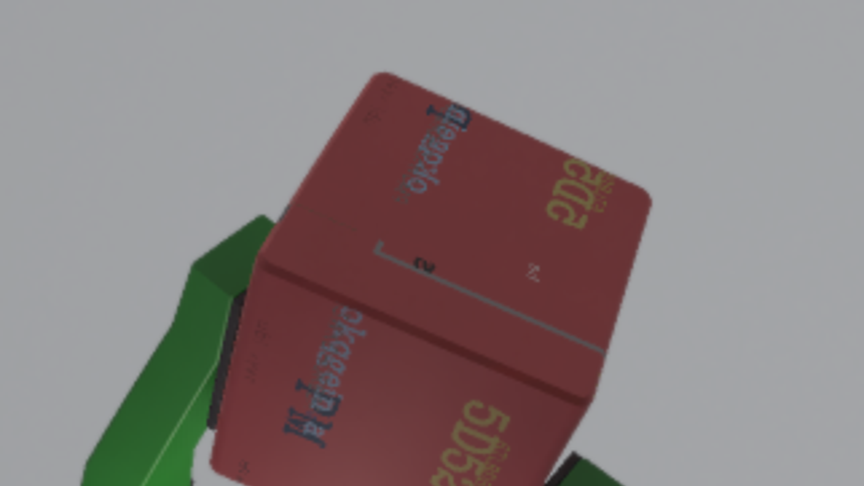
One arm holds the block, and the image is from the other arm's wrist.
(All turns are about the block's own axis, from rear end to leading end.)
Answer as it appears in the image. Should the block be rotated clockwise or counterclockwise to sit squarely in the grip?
clockwise
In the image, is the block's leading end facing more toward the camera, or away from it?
toward
